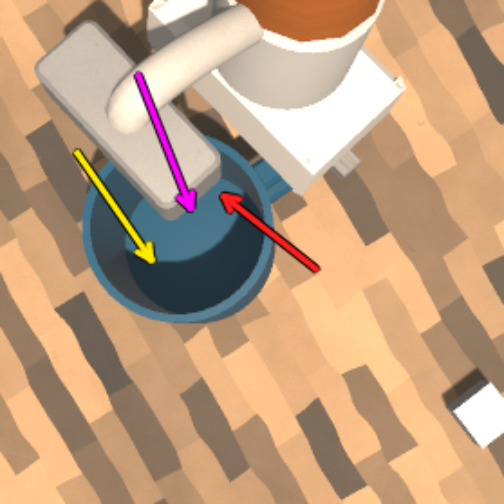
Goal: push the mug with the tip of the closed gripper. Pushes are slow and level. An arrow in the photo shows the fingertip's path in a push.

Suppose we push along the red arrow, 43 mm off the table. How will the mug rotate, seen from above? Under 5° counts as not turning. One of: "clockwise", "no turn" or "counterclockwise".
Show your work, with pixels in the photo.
The push goes from (316, 269) to (223, 196).
In the photo, it goes mostly left.
The center of mass is at (200, 231).
The push's line passes above the center of mass.
Pushing left, above the center of mass, turns it counterclockwise.
Answer: counterclockwise
